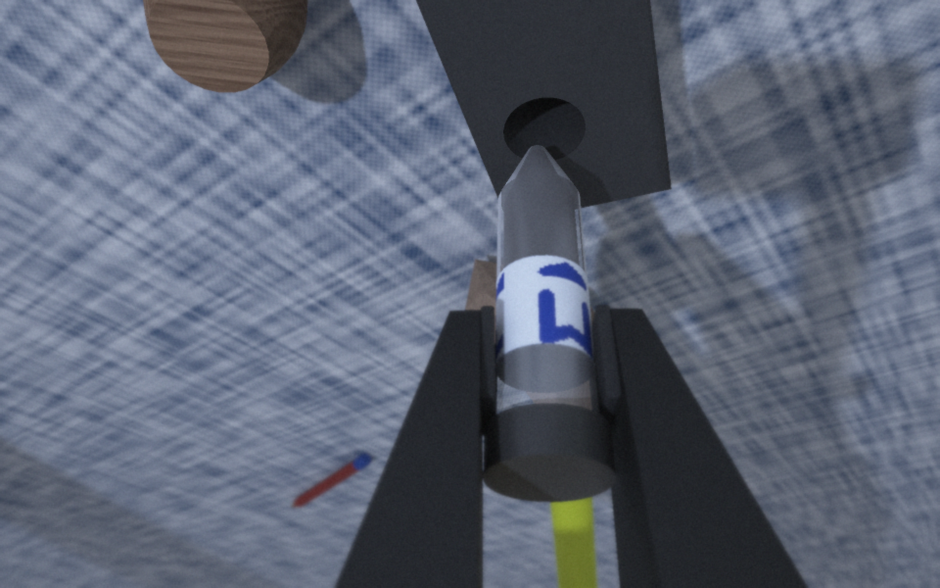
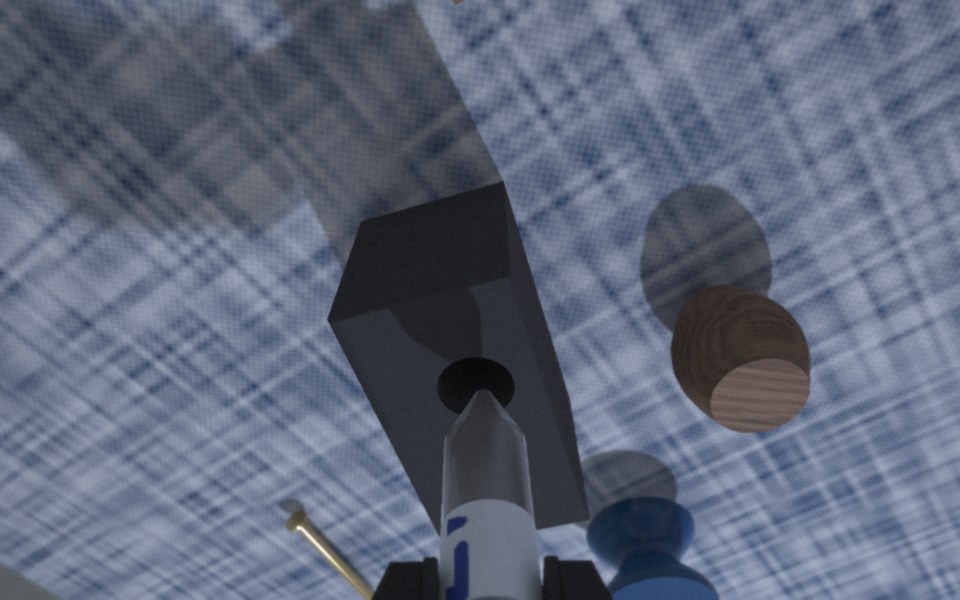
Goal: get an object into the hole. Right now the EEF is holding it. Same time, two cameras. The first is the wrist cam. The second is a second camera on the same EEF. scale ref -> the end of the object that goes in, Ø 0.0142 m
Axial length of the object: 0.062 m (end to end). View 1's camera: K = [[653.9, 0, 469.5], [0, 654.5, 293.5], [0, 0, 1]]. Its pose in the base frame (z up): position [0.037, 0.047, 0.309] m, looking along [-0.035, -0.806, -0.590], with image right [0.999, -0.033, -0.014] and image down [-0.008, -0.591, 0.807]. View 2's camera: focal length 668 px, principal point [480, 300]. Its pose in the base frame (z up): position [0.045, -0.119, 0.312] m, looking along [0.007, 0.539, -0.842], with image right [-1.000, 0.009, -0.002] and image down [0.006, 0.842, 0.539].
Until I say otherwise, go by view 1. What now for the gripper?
Move the object 1.6 mm right and 1.3 mm to the near side. Then slide it straight in.
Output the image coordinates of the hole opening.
[544, 131]
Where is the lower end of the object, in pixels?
[537, 152]
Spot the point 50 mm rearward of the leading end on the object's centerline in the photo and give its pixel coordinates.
[545, 394]
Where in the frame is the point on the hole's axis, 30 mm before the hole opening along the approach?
[554, 255]
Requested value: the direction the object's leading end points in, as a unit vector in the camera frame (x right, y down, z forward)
[0.04, -0.81, 0.59]
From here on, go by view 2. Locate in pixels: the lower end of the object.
[483, 396]
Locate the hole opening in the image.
[475, 388]
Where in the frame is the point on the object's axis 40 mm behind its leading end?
[490, 587]
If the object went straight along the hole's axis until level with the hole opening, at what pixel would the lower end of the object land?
[483, 382]
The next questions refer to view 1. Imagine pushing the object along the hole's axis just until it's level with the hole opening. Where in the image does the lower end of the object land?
[536, 137]
